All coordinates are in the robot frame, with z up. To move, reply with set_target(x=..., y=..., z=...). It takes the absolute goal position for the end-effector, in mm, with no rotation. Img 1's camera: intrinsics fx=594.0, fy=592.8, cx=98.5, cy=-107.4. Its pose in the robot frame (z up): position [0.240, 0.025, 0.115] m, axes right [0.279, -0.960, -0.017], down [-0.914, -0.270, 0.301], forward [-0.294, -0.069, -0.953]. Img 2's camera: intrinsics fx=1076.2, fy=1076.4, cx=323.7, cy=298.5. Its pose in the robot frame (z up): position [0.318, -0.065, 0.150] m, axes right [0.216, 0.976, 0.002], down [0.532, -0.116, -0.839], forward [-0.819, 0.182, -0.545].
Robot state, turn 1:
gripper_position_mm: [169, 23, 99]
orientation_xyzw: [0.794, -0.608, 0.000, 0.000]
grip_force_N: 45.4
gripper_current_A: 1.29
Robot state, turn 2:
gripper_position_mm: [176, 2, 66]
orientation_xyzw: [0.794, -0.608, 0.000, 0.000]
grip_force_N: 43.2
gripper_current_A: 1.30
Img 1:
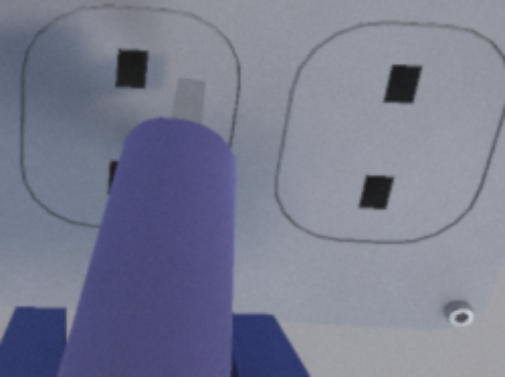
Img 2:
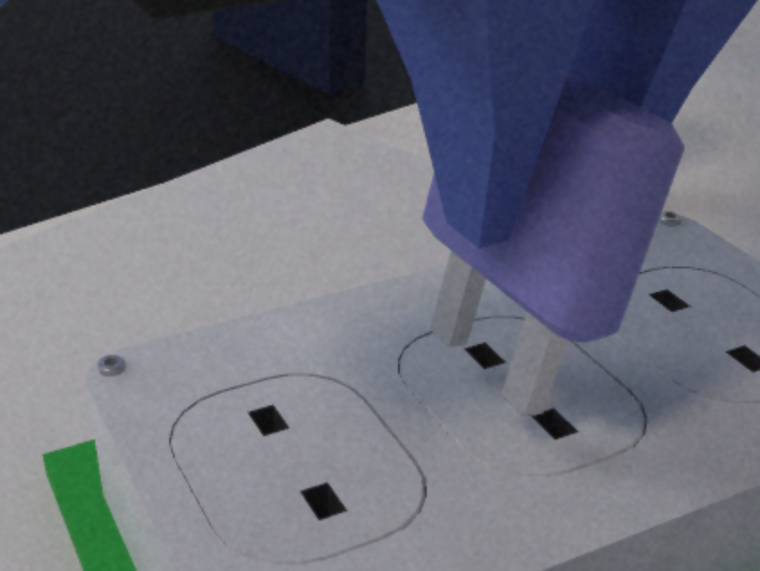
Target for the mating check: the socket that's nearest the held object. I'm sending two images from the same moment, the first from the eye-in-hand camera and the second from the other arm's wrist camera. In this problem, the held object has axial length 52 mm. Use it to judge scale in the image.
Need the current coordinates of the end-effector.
[176, 2, 66]
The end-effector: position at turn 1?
[169, 23, 99]
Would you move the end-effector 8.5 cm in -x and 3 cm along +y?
set_target(x=91, y=32, z=66)
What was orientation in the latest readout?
[0.794, -0.608, 0.000, 0.000]
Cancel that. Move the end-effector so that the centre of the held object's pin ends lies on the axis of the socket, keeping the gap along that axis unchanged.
set_target(x=173, y=10, z=66)
